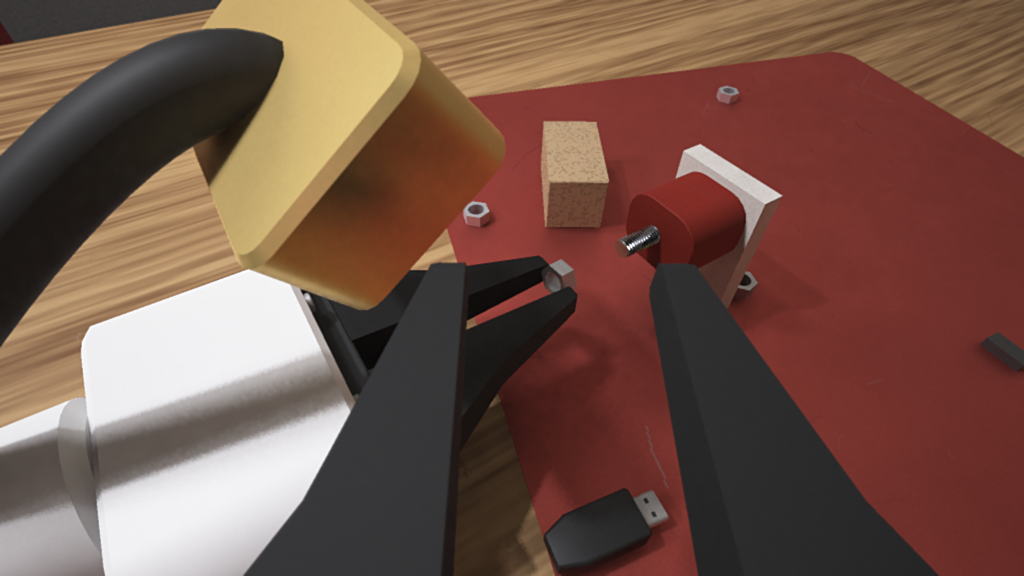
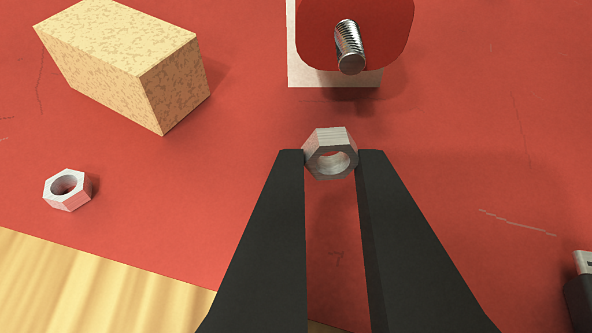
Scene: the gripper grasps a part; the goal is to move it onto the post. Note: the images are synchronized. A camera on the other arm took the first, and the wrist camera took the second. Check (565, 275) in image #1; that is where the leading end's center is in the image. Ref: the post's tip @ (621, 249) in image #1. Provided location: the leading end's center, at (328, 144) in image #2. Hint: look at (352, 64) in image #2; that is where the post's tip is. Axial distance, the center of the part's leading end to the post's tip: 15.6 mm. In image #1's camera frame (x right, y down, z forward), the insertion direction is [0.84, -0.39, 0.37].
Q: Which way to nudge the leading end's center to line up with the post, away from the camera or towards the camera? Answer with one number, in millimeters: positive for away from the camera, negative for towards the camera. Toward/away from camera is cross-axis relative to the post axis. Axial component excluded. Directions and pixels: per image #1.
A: -9
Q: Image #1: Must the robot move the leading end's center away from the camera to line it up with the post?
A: no
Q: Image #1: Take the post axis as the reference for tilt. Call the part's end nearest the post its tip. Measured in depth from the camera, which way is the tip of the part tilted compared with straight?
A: Away from the camera
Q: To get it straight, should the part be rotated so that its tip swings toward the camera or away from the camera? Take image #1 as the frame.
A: Toward the camera
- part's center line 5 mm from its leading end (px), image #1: (553, 282)
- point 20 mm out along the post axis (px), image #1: (566, 274)
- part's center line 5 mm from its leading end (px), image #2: (332, 163)
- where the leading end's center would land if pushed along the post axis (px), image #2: (324, 92)
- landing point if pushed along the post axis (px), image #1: (605, 257)
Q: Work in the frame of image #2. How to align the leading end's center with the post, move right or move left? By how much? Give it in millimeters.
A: right, 7 mm
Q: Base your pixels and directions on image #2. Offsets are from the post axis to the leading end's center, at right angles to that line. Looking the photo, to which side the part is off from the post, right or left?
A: Left
